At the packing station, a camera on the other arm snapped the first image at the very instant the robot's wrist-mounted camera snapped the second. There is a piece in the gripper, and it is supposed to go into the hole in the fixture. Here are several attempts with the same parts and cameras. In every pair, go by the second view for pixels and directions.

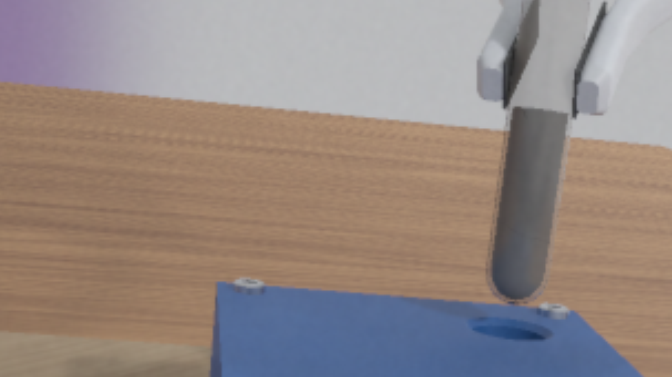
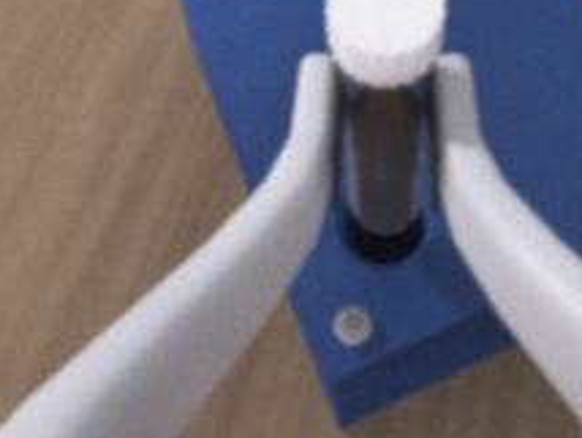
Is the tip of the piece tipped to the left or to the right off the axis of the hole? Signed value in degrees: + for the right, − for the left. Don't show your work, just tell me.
0.0
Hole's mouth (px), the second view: [385, 221]

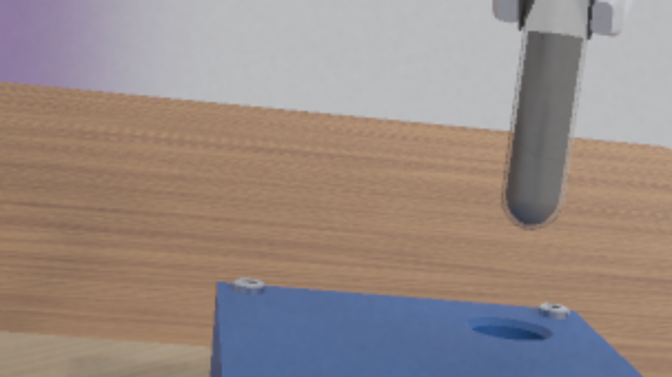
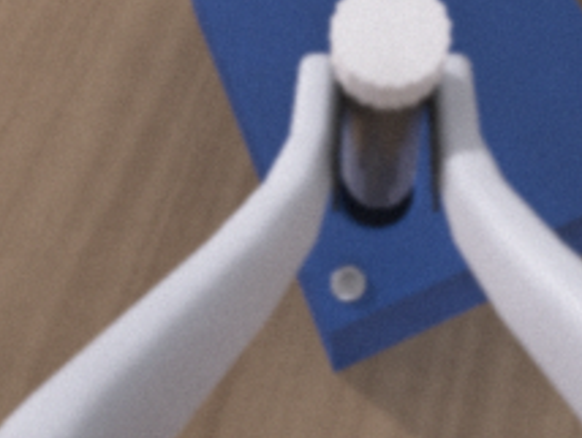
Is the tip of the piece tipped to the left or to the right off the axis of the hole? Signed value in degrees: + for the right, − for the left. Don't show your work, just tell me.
-1.0
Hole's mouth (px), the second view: [377, 188]

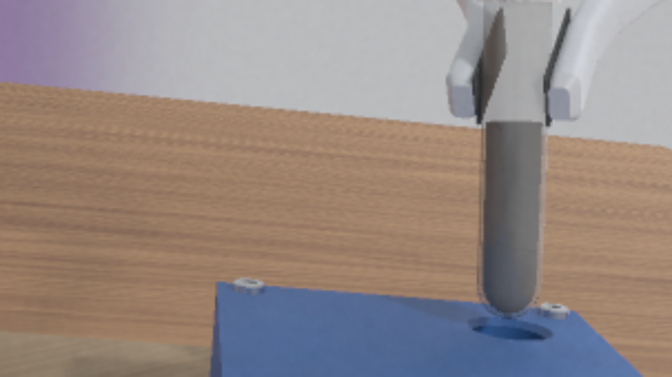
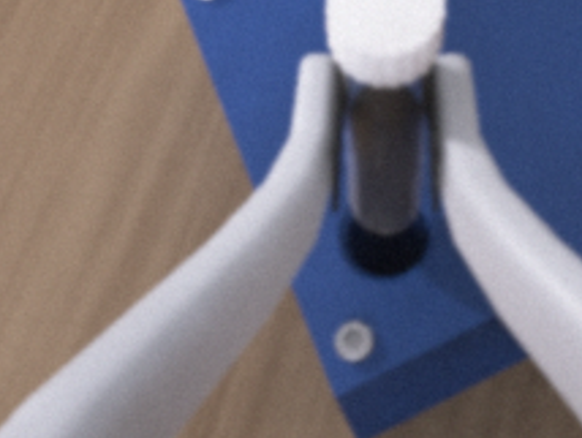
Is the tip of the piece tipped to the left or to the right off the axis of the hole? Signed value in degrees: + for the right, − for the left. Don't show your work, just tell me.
-6.0
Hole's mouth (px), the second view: [386, 232]

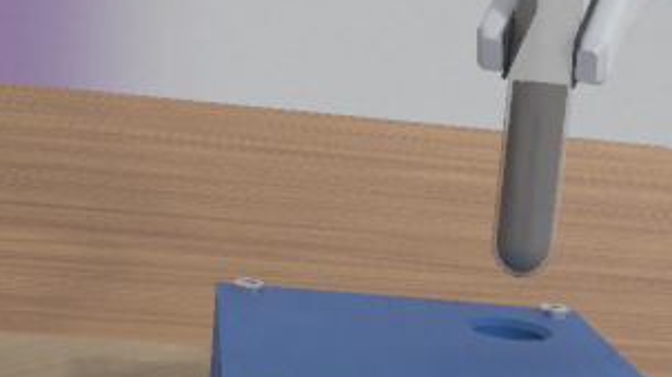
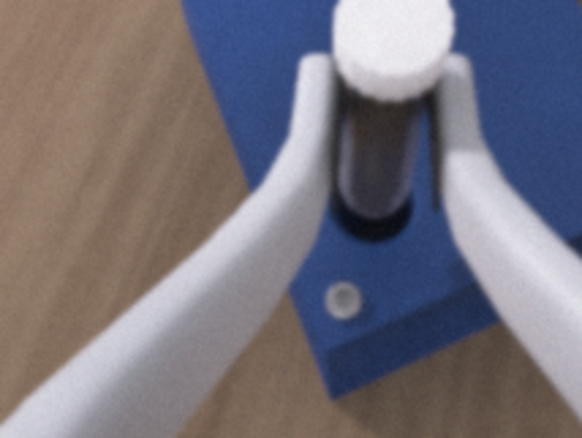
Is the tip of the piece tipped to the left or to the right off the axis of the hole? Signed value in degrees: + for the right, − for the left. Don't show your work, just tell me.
-2.6
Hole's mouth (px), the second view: [374, 201]

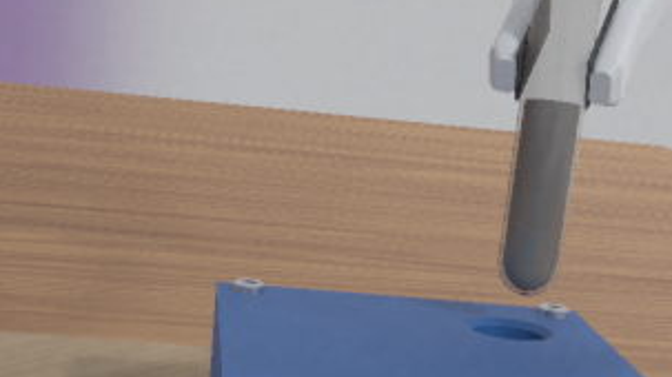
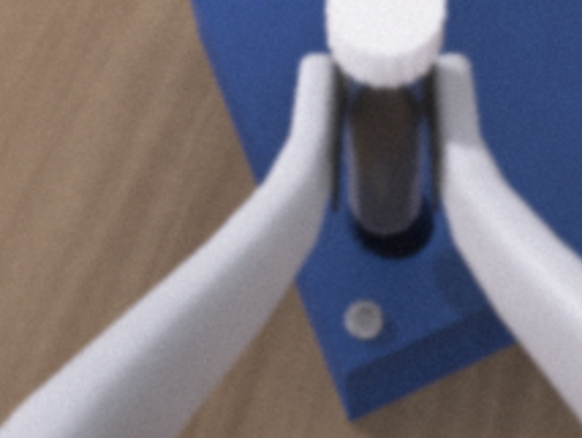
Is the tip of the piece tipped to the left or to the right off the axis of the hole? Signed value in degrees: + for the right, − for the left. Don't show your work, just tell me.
0.0
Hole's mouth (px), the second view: [395, 217]

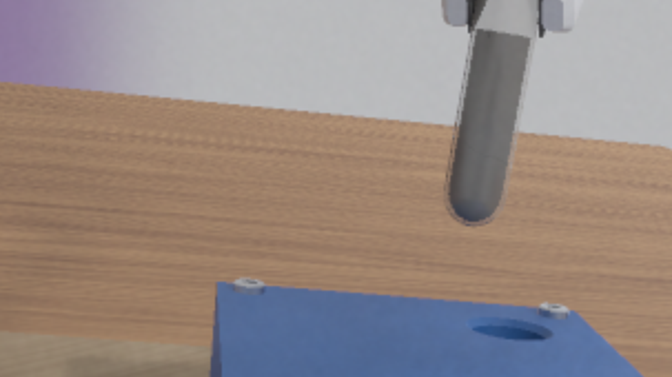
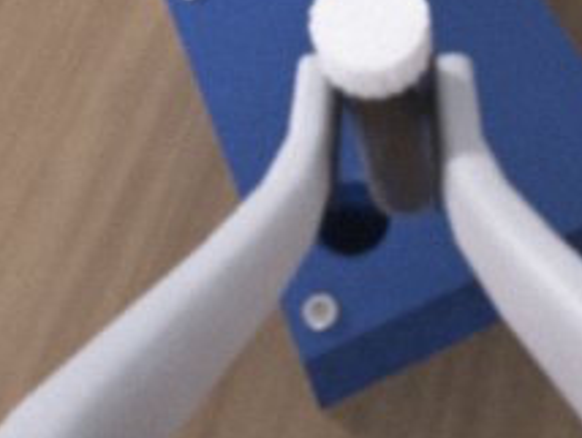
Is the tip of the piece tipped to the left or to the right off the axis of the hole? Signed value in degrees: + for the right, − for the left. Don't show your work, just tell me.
+2.5
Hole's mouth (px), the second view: [352, 214]
